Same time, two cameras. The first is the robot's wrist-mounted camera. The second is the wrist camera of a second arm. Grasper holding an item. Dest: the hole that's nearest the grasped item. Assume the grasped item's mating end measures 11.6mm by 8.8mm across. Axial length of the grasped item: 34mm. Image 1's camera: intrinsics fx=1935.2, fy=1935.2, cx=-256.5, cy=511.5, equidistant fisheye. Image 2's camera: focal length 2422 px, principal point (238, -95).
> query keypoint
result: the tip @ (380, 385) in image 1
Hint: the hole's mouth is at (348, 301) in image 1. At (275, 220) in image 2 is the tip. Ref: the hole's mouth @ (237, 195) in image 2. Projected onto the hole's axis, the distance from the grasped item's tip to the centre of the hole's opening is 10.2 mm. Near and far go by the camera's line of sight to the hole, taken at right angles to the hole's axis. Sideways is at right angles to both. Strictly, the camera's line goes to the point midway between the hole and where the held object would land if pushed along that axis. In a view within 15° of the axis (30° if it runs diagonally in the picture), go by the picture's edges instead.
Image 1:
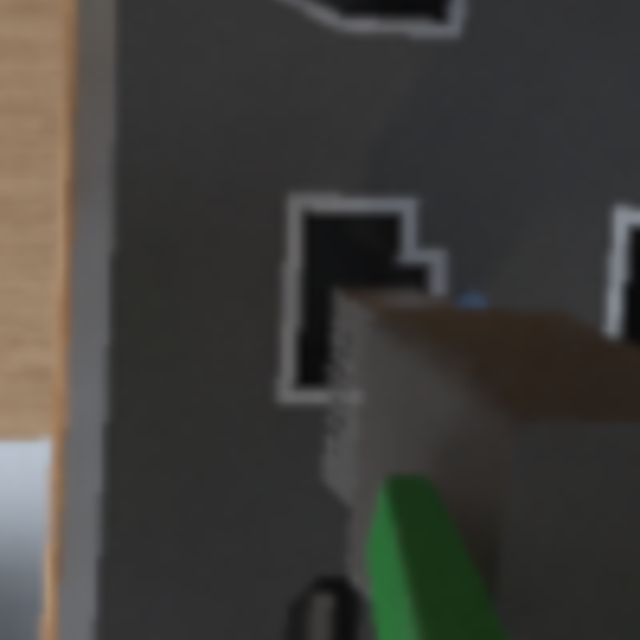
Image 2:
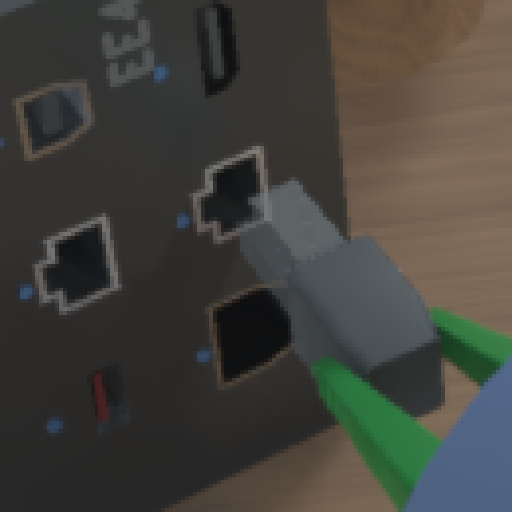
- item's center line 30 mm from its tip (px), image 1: (568, 530)
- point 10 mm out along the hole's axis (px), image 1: (391, 330)
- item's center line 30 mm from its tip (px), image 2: (391, 367)
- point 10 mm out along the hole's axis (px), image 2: (274, 239)
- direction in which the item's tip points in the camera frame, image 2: [-0.45, -0.50, 0.74]
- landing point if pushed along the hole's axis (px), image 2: (238, 175)
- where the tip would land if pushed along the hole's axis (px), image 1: (337, 351)

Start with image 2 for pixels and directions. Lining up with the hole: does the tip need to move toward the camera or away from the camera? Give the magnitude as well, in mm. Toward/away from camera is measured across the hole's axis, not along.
away, 2.9 mm

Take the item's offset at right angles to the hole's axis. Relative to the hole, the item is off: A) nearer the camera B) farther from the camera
A

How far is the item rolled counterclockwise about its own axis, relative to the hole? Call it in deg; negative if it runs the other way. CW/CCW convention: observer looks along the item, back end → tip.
0.0

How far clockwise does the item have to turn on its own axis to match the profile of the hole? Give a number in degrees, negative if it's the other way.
0.0
